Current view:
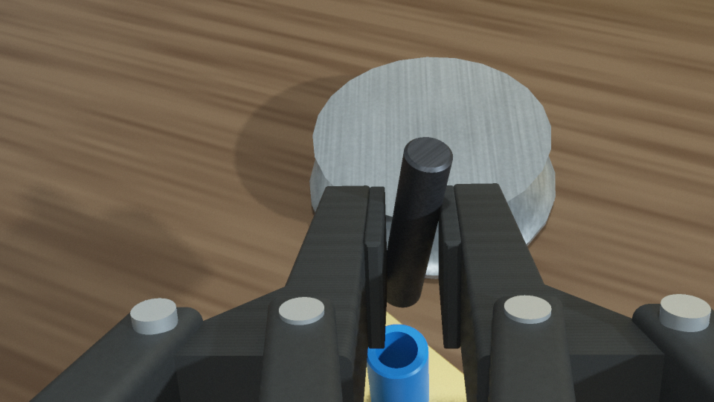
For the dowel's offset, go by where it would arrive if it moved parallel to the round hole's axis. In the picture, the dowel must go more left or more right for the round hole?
More left
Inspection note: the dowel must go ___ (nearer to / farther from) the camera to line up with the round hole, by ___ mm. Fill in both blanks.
Farther from, 1 mm
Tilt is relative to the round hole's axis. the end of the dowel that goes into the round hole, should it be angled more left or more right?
right
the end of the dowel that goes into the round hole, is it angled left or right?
left
